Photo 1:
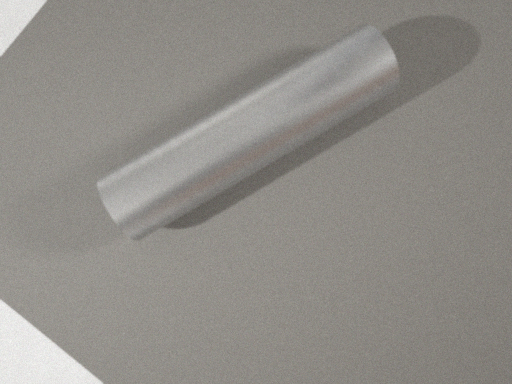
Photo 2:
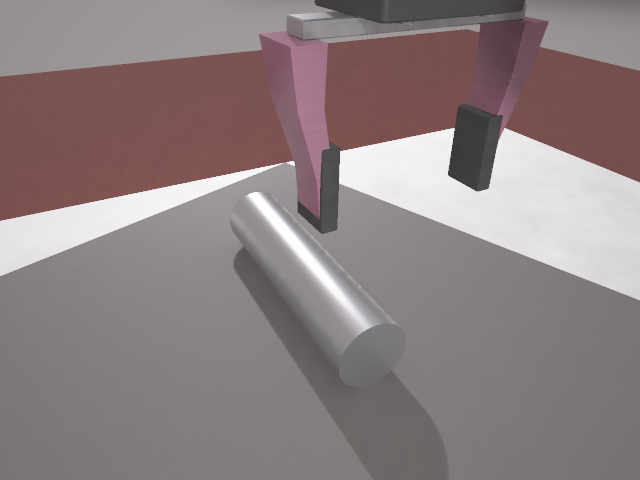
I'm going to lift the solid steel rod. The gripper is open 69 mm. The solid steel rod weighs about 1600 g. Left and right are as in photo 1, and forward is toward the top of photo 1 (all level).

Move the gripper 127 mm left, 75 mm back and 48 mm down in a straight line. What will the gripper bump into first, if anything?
Nothing
